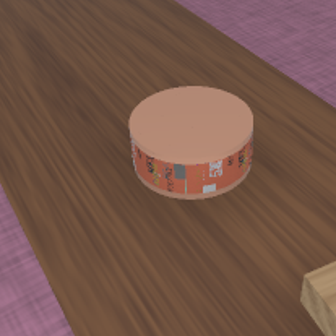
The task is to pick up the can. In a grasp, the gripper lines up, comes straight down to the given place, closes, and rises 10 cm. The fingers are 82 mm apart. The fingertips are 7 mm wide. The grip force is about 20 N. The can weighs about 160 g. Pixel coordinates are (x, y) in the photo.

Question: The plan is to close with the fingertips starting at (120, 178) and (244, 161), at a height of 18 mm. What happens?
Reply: A finger hits the can on the way in.
